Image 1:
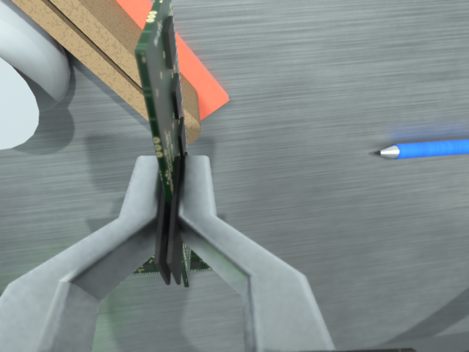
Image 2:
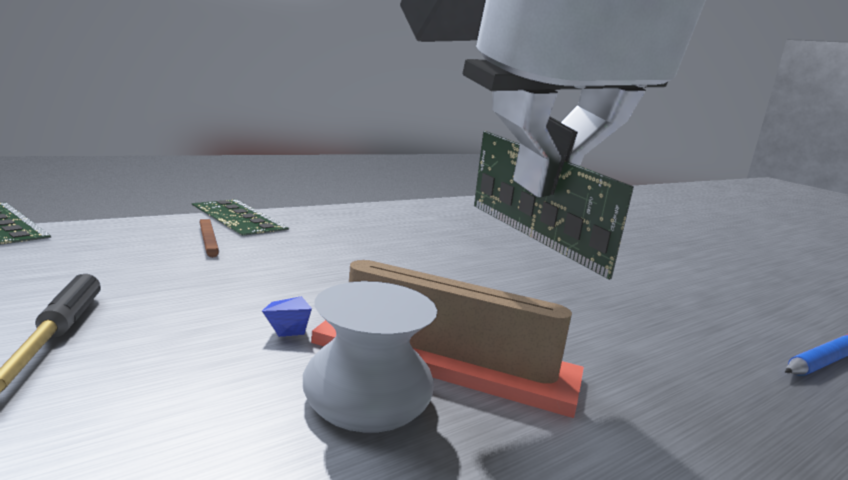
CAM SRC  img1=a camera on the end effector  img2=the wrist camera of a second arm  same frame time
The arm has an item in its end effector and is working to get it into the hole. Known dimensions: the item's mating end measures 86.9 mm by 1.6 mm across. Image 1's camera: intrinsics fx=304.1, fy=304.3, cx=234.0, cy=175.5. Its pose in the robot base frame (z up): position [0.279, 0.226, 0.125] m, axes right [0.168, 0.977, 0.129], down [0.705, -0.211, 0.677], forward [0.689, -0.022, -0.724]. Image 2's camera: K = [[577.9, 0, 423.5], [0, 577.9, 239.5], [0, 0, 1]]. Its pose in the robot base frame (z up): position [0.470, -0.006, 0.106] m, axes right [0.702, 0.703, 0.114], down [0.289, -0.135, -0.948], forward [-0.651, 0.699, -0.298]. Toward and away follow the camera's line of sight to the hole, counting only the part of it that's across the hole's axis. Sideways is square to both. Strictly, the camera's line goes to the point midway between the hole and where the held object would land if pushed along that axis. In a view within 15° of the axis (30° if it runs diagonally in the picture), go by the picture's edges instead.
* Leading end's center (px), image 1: x=183, y=125
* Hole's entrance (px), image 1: x=101, y=53
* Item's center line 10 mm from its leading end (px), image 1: x=180, y=144
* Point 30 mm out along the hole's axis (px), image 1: x=82, y=93
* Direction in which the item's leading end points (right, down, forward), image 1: [-0.04, -0.73, 0.68]
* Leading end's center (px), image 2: x=534, y=238
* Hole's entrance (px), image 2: x=457, y=286
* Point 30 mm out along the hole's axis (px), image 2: x=466, y=223
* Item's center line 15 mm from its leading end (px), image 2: x=539, y=207
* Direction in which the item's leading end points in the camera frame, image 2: [-0.08, 0.91, 0.40]
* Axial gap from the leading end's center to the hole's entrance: 26 mm
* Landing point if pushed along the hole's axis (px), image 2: x=524, y=291
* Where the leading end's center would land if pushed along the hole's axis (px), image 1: x=182, y=89
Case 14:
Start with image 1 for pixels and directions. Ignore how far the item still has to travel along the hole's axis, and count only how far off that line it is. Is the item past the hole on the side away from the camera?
Yes
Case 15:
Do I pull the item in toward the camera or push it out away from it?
Pull it in toward the camera, 5 mm.
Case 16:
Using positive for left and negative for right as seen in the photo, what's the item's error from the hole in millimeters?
-31 mm
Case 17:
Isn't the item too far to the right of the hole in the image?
Yes
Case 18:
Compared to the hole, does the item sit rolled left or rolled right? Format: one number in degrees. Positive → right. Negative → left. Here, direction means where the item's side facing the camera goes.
37
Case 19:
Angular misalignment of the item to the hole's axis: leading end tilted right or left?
Right
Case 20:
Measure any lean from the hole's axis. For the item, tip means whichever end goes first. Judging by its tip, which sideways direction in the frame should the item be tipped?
Left
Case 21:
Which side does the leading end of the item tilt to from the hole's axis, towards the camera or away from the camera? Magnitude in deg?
Towards, 5 degrees
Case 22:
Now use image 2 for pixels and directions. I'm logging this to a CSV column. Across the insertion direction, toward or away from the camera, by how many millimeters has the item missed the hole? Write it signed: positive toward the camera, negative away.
-8
